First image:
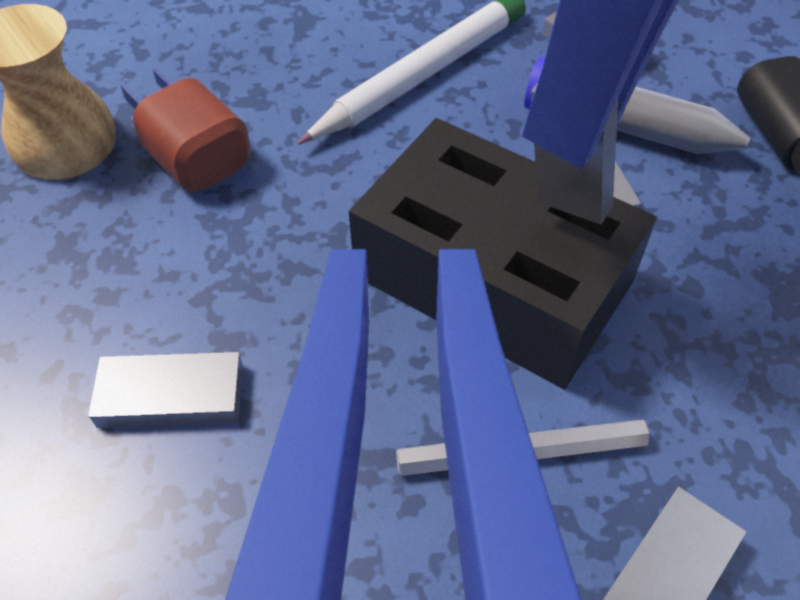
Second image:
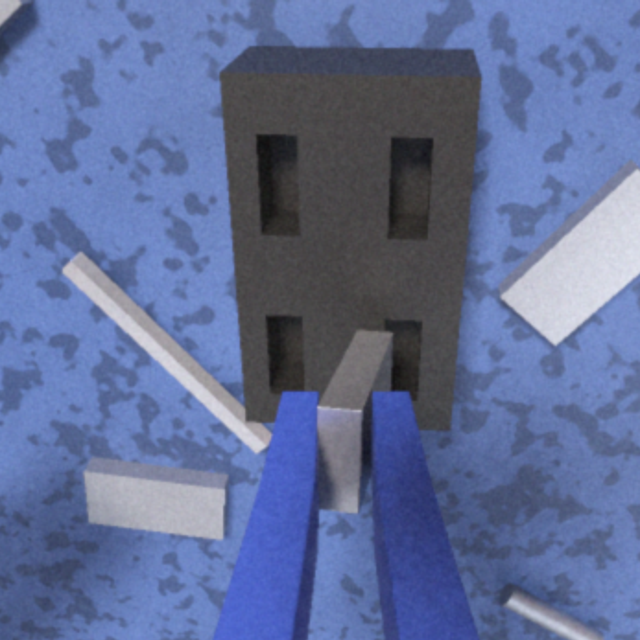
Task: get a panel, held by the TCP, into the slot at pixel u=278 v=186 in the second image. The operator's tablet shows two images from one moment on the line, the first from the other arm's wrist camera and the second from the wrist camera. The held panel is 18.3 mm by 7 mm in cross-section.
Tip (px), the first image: (574, 204)
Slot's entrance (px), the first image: (426, 218)
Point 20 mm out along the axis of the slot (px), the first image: (428, 167)
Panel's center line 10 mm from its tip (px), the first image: (574, 178)
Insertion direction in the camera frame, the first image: [0.01, 0.58, 0.81]
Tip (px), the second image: (373, 374)
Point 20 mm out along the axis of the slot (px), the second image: (261, 222)
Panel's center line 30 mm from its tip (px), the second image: (347, 438)
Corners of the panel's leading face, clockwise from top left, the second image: (357, 329), (393, 332), (389, 418), (355, 415)
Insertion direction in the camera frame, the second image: [0.08, -0.55, 0.83]
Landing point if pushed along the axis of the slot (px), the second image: (376, 353)
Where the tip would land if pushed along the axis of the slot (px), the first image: (569, 226)
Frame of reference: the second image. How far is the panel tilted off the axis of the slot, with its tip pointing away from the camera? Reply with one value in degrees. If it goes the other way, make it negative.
6
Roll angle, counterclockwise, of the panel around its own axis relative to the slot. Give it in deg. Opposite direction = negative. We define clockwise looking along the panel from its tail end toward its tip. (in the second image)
0
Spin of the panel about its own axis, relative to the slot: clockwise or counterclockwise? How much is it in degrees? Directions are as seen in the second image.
0°
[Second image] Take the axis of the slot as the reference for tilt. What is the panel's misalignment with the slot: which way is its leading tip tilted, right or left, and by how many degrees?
Right, 7 degrees
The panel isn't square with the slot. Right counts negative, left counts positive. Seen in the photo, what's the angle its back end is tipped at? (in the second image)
7°
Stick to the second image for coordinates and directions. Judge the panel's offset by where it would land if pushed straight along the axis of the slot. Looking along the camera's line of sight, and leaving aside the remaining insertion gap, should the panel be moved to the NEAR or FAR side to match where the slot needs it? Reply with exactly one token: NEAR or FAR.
NEAR
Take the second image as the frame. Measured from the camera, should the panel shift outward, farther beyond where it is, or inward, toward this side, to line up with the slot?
Inward
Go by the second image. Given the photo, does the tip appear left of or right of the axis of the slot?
Right
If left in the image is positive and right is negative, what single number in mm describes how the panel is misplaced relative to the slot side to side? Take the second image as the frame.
-26.4 mm
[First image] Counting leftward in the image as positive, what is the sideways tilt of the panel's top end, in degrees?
9°
